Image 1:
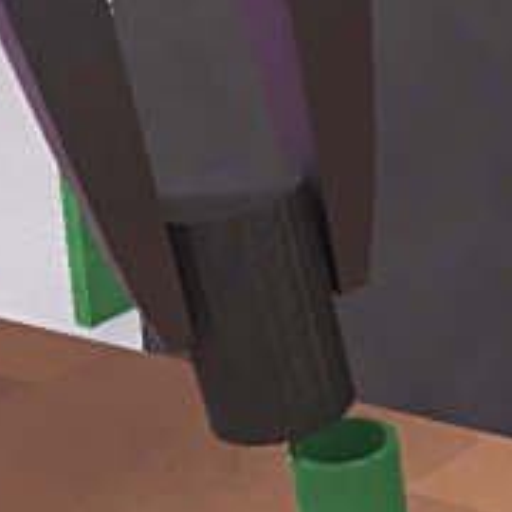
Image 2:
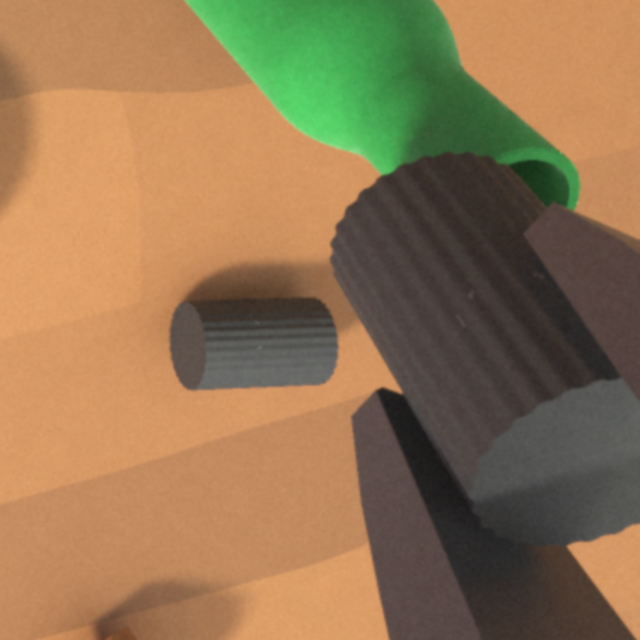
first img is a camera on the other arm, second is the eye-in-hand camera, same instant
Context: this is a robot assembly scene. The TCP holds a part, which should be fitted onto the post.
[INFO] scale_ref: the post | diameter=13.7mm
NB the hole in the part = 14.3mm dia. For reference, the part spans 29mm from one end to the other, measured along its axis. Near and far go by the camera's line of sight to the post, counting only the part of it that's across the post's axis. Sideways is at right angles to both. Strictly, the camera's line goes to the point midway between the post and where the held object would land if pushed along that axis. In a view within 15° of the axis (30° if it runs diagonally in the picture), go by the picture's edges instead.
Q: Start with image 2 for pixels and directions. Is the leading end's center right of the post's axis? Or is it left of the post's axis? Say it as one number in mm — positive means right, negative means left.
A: -7.1

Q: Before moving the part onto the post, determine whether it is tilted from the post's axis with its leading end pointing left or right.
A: Right

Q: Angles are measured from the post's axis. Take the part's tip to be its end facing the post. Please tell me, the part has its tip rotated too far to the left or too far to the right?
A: Too far to the right.

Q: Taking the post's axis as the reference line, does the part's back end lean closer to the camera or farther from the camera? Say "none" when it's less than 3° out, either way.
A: none
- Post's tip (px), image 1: x=342, y=441
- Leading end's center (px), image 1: x=282, y=409
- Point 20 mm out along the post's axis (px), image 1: x=320, y=291
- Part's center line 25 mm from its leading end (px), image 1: x=235, y=225
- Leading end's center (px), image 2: x=428, y=233
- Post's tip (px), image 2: x=512, y=209
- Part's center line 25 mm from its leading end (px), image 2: x=565, y=425
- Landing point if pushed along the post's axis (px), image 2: x=417, y=221
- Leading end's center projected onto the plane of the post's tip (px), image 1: x=285, y=424
